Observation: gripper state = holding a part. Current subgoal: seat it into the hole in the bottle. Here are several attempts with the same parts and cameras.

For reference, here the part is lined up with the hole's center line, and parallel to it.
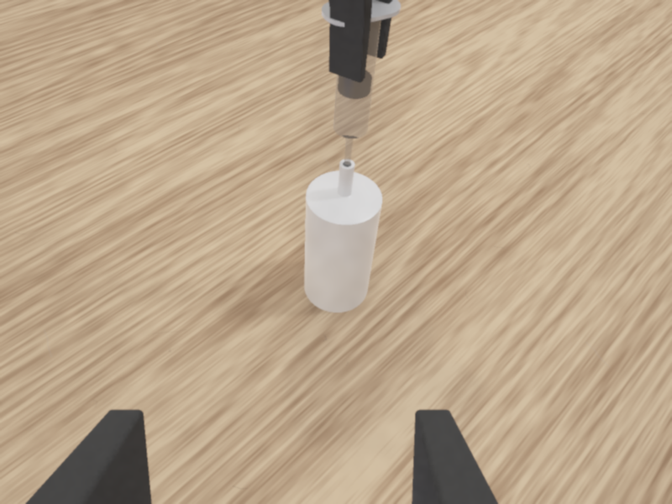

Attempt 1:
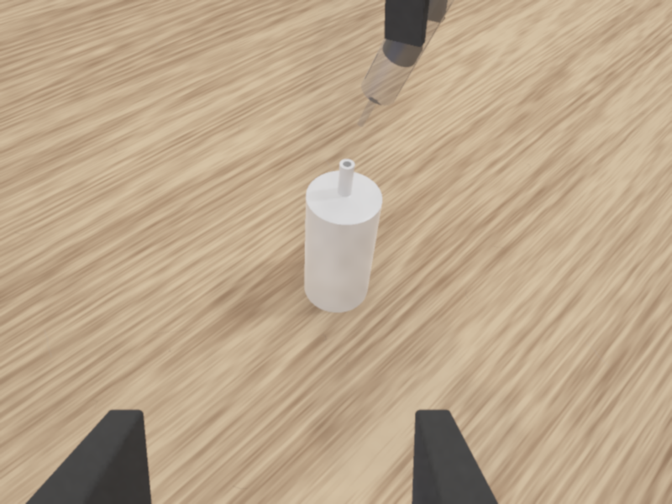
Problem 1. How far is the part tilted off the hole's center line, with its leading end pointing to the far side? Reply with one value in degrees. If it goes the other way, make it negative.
+8

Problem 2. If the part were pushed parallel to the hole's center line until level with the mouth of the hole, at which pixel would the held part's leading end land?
(355, 168)

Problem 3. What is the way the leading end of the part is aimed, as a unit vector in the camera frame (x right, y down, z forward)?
[-0.33, 0.48, 0.81]

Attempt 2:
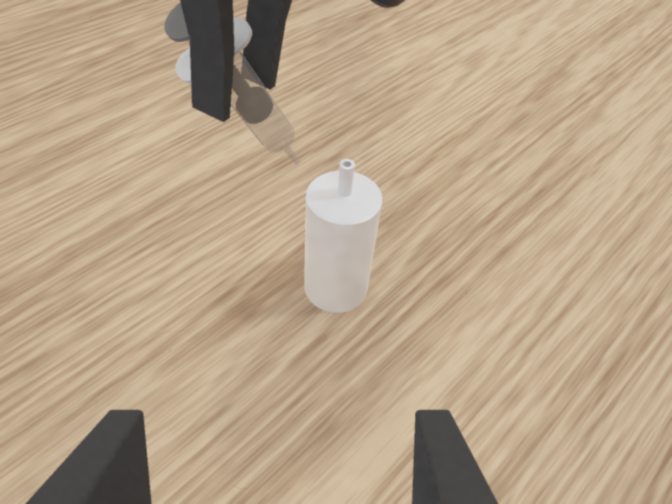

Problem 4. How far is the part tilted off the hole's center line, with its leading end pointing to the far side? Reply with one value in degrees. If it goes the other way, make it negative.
+16

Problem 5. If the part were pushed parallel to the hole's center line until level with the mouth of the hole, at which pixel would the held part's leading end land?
(297, 164)

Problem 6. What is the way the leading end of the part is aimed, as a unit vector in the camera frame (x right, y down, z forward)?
[0.34, 0.39, 0.85]

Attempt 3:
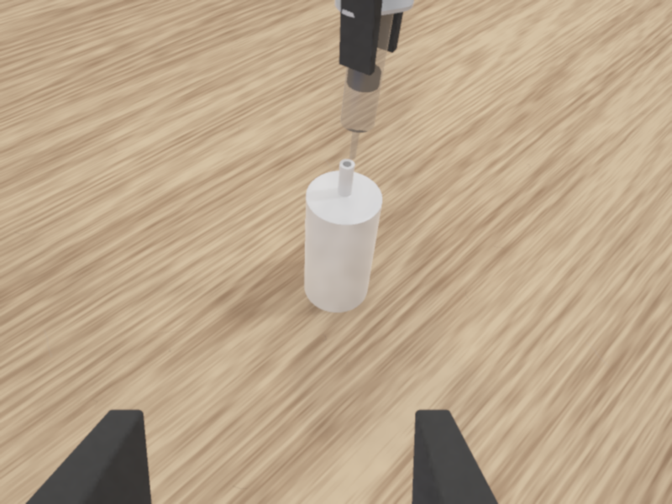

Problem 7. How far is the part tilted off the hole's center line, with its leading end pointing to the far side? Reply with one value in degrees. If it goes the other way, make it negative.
-1

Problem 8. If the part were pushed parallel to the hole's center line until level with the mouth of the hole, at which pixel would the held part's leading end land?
(352, 161)

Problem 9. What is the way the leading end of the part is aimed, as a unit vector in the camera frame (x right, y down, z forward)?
[-0.09, 0.65, 0.76]

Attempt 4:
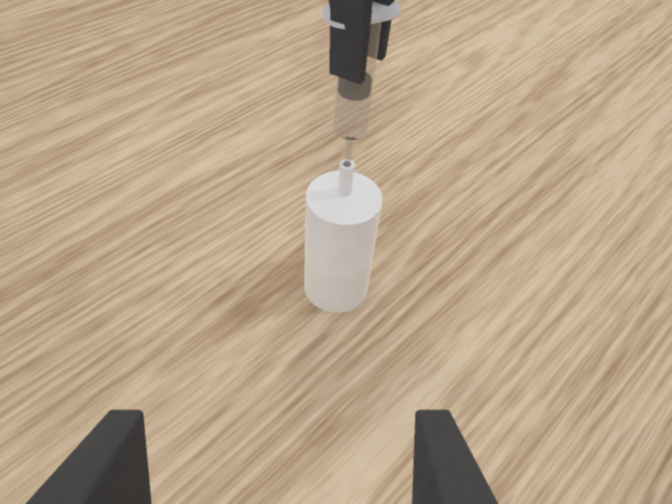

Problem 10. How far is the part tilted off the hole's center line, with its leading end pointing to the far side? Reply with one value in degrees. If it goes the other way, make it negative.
0

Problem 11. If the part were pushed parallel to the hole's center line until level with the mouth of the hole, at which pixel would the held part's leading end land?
(347, 164)

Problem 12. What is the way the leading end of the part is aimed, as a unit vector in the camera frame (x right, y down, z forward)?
[-0.06, 0.64, 0.77]

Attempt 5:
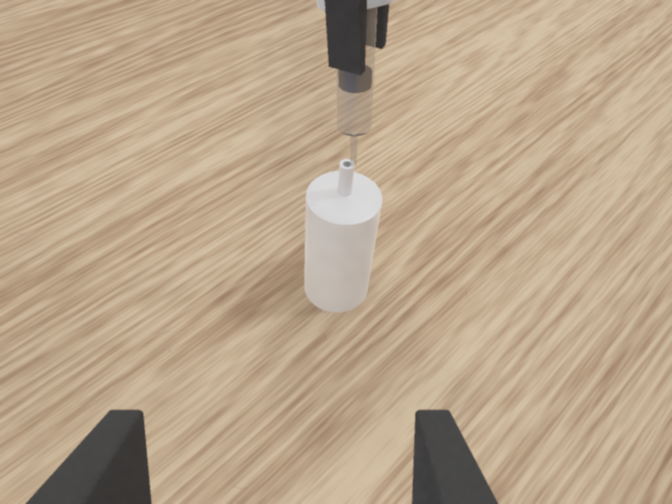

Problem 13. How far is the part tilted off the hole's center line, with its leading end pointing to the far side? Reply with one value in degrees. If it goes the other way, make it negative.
-5

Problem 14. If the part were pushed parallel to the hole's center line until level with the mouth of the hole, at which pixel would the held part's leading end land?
(352, 171)

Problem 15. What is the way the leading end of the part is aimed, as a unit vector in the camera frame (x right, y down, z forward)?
[0.01, 0.71, 0.71]

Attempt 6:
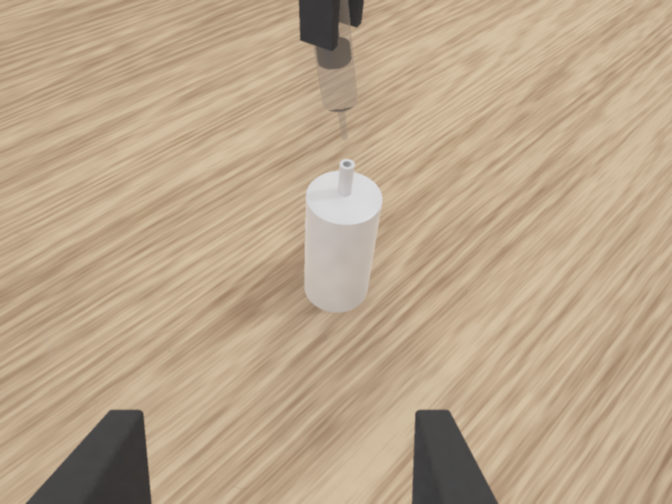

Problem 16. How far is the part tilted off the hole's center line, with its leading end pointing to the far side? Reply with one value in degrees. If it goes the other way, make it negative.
+1

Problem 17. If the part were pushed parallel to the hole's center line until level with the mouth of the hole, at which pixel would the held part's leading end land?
(343, 161)

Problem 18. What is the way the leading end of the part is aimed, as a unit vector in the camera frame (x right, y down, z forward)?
[0.12, 0.63, 0.77]

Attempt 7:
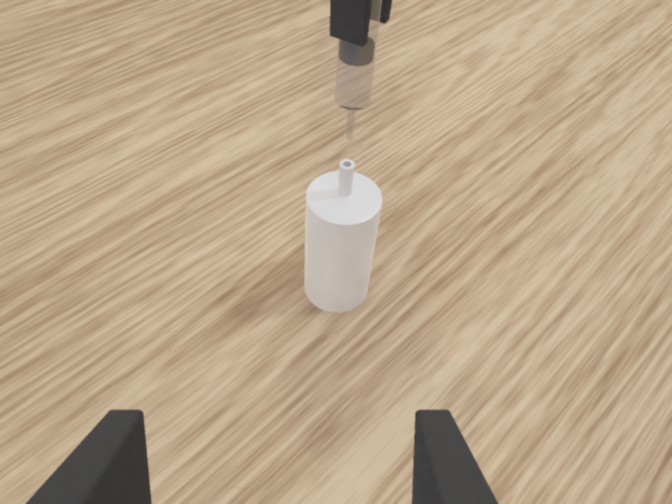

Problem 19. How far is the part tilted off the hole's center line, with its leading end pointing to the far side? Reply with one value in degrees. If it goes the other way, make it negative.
0

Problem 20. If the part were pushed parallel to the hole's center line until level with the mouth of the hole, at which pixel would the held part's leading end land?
(346, 163)

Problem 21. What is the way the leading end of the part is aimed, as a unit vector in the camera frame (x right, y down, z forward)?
[-0.05, 0.65, 0.76]
